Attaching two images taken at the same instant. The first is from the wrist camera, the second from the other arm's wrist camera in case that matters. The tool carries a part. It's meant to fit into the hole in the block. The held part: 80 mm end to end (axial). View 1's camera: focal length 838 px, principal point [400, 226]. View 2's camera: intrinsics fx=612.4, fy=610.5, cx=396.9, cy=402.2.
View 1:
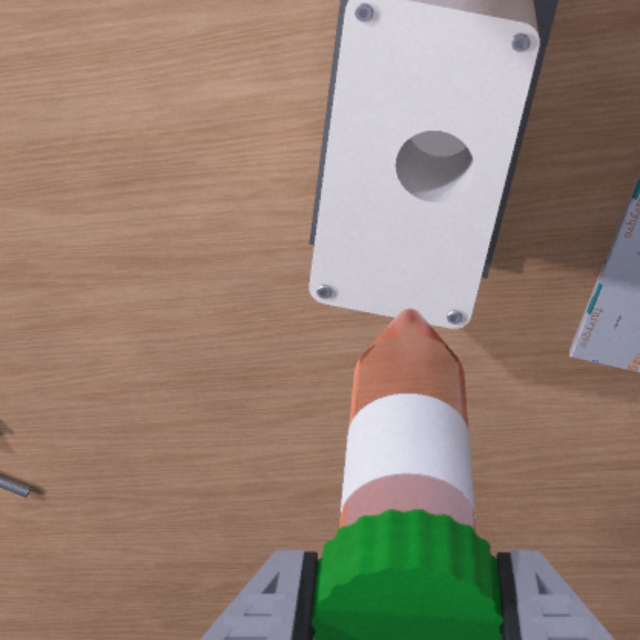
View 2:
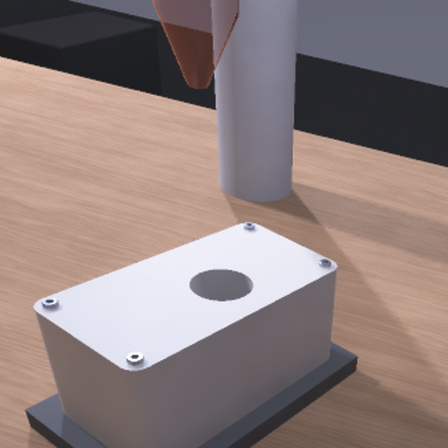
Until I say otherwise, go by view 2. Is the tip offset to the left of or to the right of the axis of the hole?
left
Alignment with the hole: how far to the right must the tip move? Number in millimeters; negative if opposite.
4.3
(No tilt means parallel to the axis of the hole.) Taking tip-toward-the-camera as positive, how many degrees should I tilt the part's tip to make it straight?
4.3 degrees
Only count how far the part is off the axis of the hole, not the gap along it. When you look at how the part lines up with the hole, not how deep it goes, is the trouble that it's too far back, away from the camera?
No
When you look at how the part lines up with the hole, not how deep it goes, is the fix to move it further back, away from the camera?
Yes
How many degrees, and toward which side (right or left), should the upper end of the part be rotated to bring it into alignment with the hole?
2.7° to the left
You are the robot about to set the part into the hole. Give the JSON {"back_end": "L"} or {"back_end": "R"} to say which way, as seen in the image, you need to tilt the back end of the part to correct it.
{"back_end": "L"}
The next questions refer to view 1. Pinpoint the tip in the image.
[409, 318]
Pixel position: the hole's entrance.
[434, 167]
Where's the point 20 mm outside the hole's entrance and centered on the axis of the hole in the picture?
[430, 196]
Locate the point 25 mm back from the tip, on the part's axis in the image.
[409, 390]
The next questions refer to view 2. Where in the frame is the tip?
[197, 85]
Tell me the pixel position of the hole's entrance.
[221, 284]
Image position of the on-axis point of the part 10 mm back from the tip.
[196, 50]
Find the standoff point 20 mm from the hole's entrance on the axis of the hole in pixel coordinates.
[219, 237]
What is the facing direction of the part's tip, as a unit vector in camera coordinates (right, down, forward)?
[-0.21, 0.70, 0.68]
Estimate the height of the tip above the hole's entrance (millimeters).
73.2
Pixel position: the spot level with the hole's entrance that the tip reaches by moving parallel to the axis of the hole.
[210, 289]
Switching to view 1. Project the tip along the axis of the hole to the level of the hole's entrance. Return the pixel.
[430, 183]
